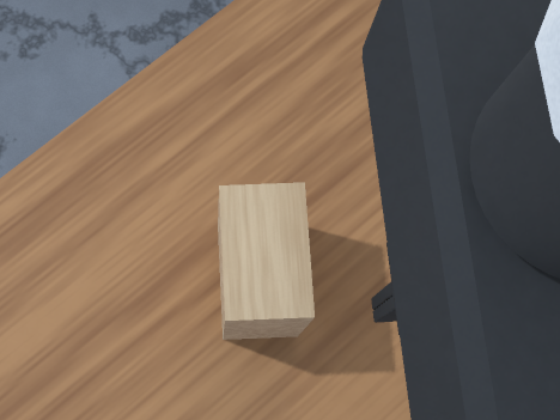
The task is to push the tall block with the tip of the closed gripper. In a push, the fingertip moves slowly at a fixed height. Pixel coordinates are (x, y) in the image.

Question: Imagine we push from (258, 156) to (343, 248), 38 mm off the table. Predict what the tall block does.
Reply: It slides, and turns clockwise by about 40° (seen from above).
